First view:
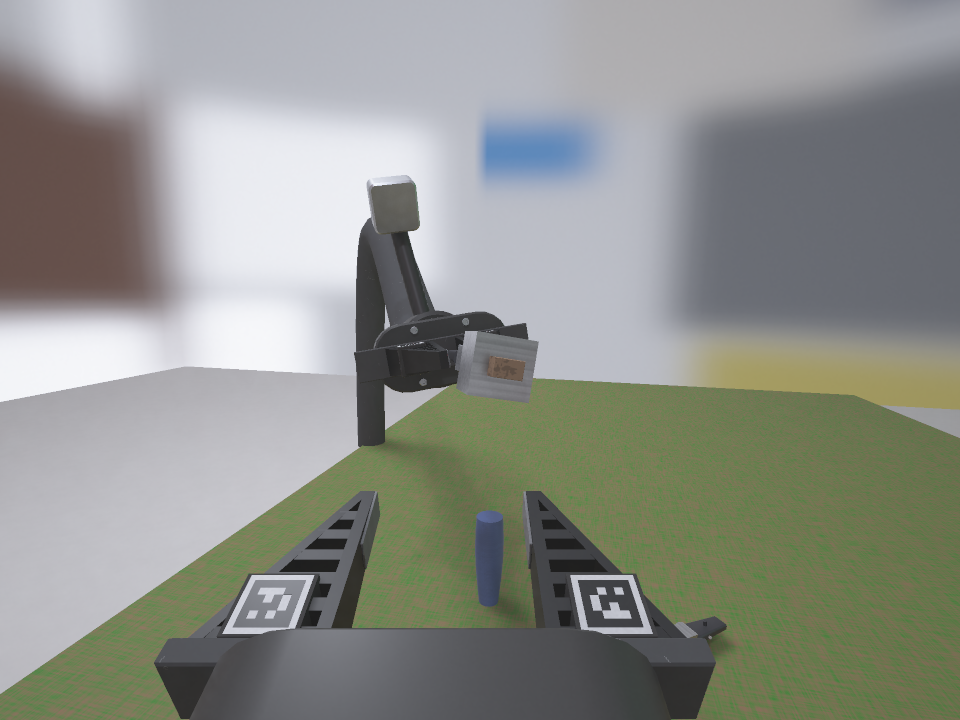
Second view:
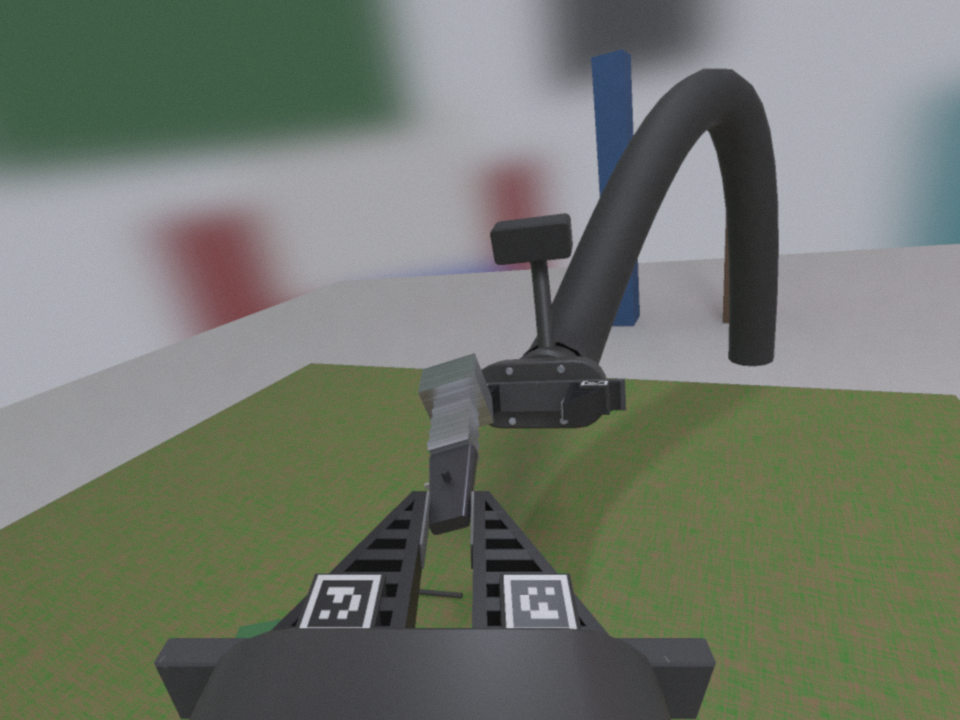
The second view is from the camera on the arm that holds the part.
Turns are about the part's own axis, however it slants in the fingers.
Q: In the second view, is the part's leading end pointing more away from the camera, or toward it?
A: away

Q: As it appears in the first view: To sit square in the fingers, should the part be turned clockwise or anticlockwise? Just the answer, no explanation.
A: anticlockwise

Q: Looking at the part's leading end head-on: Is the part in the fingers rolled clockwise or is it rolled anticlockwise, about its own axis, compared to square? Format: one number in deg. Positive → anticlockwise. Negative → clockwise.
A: -19

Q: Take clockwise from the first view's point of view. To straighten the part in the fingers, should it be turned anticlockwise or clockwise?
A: anticlockwise
